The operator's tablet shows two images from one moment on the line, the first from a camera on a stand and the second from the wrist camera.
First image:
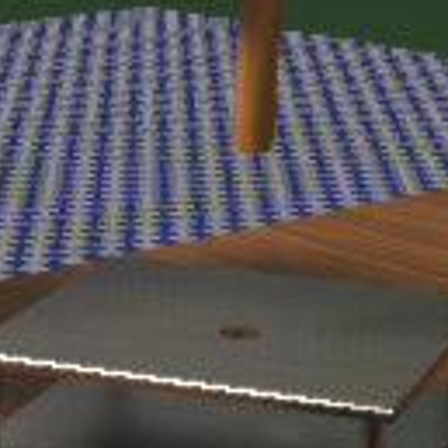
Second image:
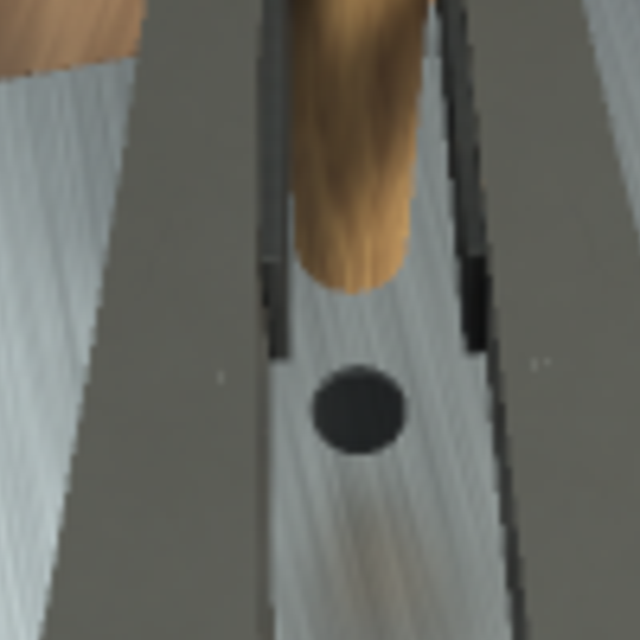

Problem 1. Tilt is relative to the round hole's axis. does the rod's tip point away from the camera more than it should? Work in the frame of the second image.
no

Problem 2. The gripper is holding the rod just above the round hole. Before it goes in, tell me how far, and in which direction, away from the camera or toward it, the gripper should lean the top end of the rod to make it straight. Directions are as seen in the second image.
2 degrees, toward the camera

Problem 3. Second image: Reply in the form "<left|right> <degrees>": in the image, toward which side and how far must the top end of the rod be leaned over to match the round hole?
left 2
